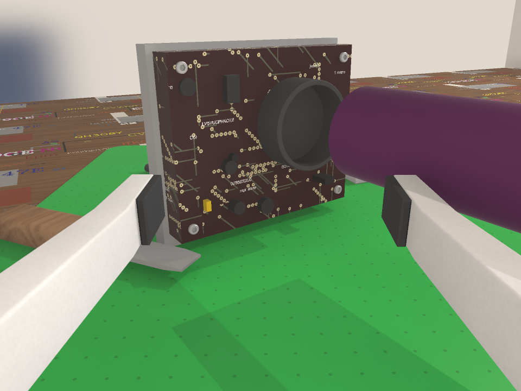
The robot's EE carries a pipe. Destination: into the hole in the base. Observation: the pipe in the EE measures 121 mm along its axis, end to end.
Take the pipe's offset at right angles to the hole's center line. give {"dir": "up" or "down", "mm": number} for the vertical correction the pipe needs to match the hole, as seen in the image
{"dir": "down", "mm": 2.1}
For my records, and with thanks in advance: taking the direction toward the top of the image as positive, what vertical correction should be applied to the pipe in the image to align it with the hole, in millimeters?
-2.1 mm
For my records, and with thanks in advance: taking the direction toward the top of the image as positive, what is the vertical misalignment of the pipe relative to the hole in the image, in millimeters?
+2.1 mm
